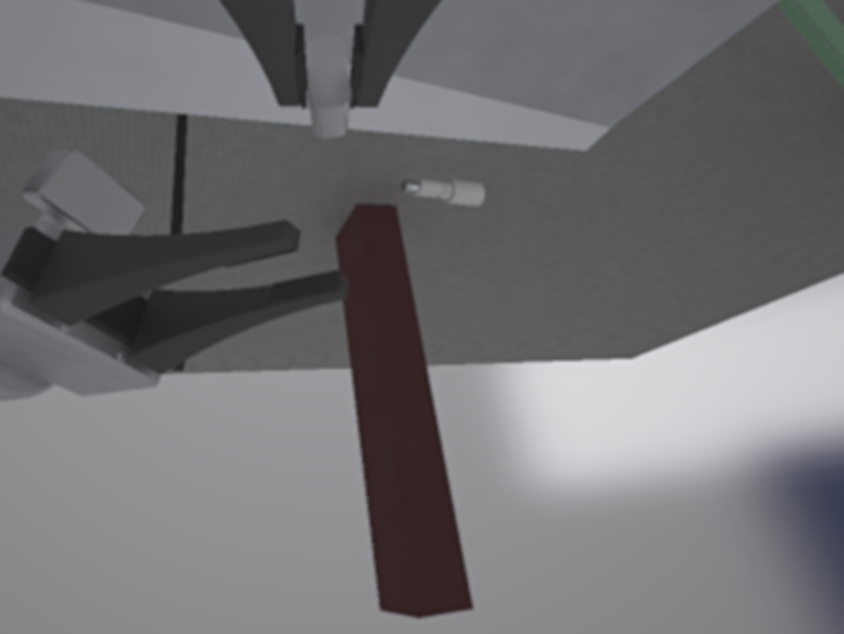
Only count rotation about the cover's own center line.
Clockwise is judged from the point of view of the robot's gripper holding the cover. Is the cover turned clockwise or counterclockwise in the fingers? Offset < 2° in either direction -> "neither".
counterclockwise
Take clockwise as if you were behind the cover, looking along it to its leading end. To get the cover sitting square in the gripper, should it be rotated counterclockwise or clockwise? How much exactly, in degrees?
clockwise, 6°
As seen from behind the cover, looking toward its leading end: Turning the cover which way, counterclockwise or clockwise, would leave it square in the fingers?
clockwise
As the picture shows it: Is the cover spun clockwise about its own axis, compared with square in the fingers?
no
